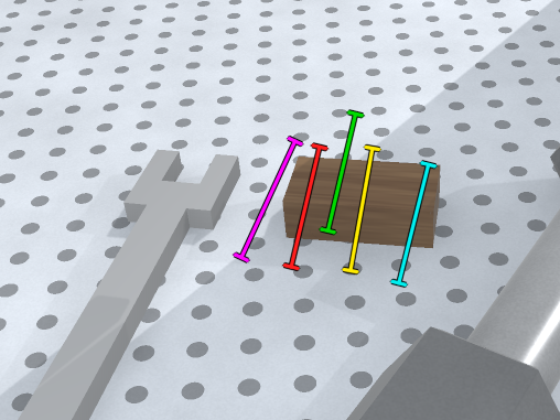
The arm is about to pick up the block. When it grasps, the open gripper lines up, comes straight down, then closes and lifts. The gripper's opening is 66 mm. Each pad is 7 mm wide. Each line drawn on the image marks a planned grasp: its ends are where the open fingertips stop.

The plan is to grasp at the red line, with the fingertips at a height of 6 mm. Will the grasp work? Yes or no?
Yes
